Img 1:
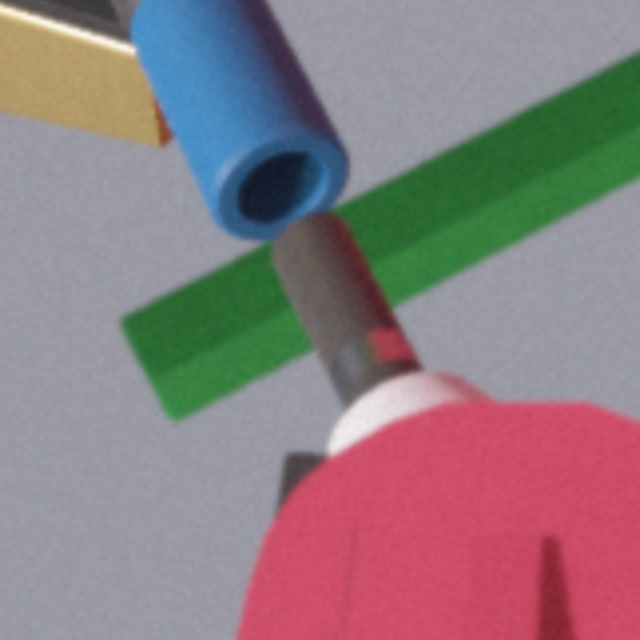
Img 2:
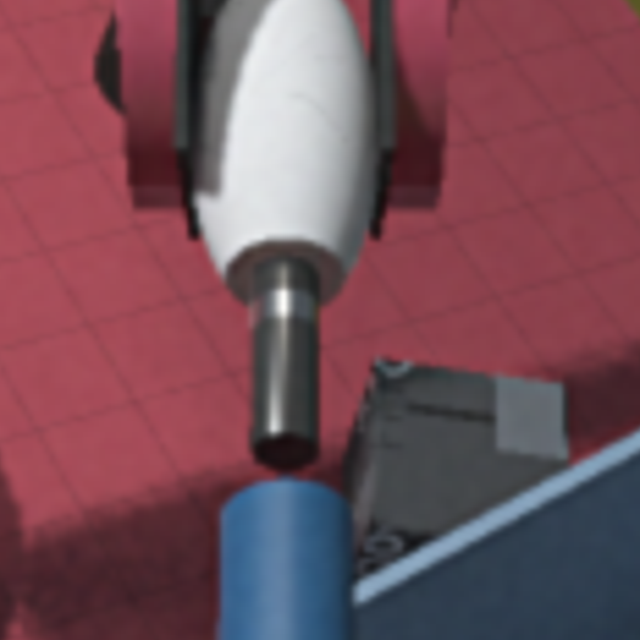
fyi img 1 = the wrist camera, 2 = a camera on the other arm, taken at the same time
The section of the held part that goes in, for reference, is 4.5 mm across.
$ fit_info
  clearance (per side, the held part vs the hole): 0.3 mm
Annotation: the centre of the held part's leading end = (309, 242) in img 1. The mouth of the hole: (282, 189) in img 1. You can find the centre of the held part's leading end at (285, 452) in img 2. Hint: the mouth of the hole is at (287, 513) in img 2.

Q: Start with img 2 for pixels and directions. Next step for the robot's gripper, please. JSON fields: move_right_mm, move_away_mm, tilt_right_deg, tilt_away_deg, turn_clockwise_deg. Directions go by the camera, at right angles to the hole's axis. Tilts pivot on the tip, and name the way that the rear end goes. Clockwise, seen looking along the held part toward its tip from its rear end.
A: {"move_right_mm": 0.2, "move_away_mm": 0.0, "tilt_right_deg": 0, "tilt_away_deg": 0, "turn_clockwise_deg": 0}
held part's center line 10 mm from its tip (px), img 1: (375, 371)
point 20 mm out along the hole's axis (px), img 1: (412, 447)
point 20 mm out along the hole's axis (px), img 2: (287, 265)
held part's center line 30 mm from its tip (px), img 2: (285, 105)
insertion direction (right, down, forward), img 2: [0.00, 0.84, -0.54]
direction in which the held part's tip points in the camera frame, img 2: [0.00, 0.84, -0.54]
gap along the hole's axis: 0.46 cm
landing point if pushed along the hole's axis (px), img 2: (285, 513)
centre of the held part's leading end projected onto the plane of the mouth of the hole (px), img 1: (282, 187)
